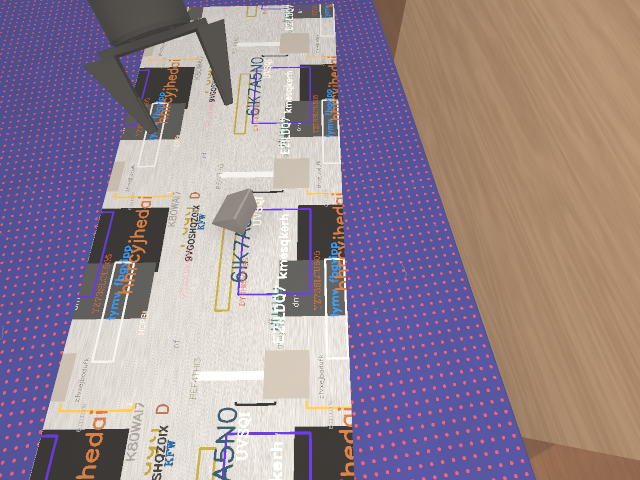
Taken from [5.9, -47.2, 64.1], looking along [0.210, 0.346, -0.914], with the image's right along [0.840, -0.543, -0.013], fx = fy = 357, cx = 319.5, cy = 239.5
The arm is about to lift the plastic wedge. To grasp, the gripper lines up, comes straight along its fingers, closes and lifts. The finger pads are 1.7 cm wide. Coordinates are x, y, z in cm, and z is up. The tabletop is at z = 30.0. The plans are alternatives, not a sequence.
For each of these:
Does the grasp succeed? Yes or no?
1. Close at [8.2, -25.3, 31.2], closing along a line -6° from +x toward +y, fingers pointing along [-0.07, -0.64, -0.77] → No
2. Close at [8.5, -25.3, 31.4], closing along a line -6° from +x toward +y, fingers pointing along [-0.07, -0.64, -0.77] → No
